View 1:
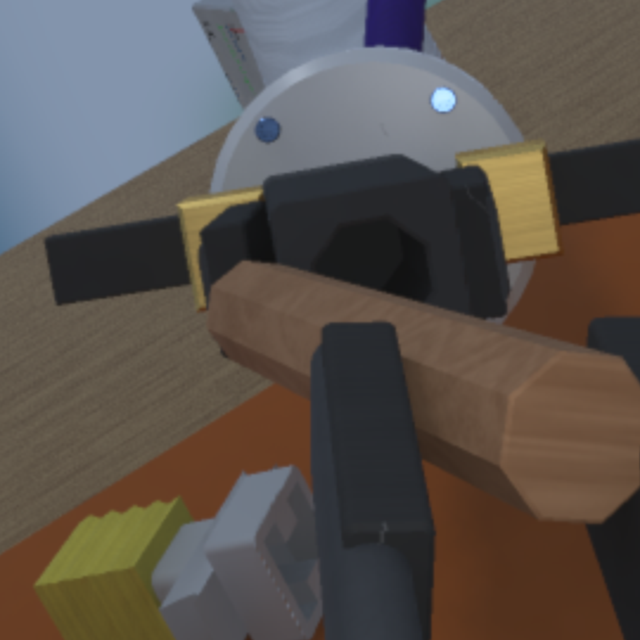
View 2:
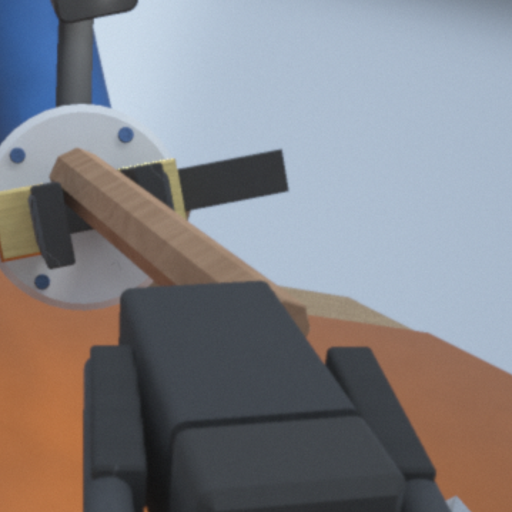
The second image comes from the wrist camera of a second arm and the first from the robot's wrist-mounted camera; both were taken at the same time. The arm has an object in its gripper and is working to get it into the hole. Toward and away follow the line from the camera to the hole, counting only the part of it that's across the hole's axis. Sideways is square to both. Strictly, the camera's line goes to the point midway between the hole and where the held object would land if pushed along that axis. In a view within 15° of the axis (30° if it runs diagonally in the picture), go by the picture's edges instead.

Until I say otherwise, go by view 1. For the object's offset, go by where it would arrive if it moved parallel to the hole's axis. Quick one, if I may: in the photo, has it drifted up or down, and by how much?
Down, 4 mm

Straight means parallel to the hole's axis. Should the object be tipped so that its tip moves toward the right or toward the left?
Its tip should move toward the right.

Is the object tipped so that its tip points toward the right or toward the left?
Its tip points toward the left.

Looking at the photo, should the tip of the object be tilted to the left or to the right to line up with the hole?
To the right.

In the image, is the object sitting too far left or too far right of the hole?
Left

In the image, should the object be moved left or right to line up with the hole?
Right

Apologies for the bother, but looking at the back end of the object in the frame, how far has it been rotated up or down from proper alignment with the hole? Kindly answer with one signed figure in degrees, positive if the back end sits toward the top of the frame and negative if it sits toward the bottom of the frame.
+2°

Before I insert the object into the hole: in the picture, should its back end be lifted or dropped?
Dropped
